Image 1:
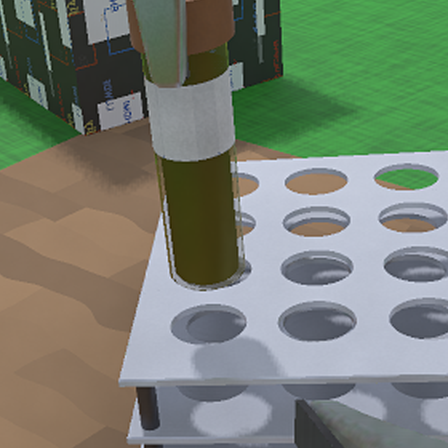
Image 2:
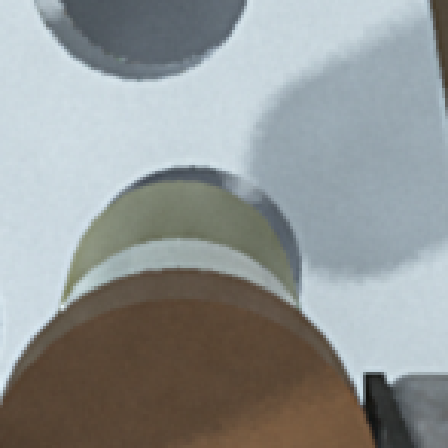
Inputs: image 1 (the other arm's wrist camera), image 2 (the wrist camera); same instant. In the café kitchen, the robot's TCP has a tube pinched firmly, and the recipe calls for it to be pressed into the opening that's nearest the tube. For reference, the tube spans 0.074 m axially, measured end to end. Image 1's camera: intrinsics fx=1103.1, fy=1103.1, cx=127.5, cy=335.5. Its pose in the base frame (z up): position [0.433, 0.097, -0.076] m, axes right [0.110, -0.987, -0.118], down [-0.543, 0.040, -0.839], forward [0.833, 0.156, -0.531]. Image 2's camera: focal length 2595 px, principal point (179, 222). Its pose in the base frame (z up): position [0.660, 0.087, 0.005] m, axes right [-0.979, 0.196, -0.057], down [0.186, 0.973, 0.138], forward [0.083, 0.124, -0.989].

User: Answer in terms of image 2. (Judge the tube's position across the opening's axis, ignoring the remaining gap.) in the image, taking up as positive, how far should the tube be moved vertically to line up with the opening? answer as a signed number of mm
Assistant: -1 mm

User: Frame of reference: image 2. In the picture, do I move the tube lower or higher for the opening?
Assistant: Move it lower in the picture.

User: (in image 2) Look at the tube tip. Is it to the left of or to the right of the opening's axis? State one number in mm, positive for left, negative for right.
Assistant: 0
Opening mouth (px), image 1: (208, 323)
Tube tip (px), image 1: (207, 271)
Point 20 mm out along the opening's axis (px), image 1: (202, 257)
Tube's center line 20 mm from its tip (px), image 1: (200, 203)
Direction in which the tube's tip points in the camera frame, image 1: [0.13, 0.81, 0.58]
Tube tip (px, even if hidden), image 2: (179, 290)
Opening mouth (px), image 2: (192, 274)
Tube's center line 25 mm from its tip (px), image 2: (179, 343)
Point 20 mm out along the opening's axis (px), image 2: (179, 311)
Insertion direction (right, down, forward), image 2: [0.06, -0.14, 0.99]
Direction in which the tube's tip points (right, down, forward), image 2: [0.00, -0.13, 0.99]
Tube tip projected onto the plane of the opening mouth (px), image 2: (189, 262)
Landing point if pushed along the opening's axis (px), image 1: (212, 323)
